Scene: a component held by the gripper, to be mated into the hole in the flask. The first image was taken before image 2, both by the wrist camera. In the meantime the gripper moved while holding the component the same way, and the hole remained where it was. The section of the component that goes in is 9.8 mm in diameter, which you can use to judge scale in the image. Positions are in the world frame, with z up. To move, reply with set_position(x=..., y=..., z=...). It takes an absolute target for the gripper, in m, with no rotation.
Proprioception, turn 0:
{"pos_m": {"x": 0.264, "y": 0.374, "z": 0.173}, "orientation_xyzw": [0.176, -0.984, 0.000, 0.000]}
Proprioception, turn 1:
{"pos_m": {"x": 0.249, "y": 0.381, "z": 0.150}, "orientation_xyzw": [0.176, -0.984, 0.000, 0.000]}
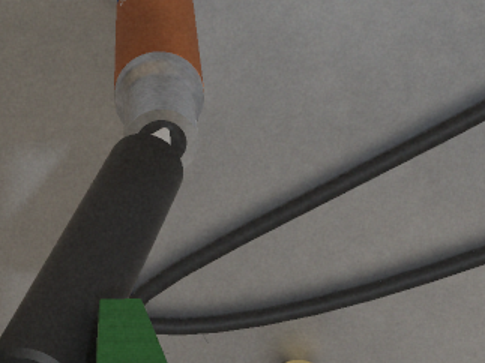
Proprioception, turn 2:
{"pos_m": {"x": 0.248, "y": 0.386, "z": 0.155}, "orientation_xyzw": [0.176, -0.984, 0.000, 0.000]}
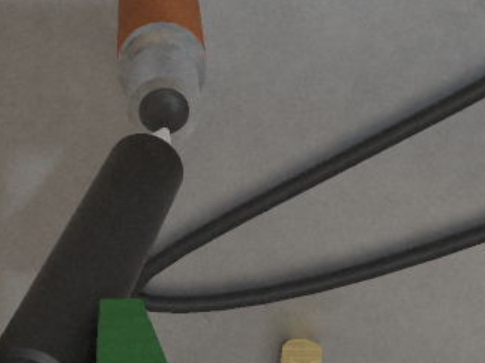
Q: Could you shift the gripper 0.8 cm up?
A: set_position(x=0.248, y=0.386, z=0.163)
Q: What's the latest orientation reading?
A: [0.176, -0.984, 0.000, 0.000]
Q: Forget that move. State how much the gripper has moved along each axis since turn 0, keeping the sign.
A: {"x": -0.016, "y": 0.012, "z": -0.018}
